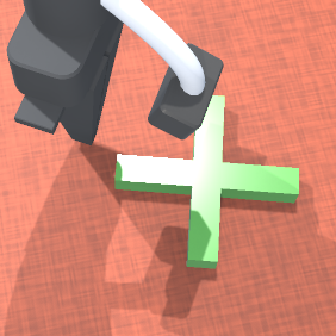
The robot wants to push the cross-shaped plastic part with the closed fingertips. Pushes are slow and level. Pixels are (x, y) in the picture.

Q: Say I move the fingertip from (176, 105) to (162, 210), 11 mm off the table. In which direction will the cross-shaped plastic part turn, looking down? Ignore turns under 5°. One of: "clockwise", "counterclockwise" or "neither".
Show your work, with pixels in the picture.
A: In the picture, it goes mostly down.
The center of mass is at (206, 178).
The push's line passes left of the center of mass.
Pushing down, left of the center of mass, turns it counterclockwise.
Answer: counterclockwise
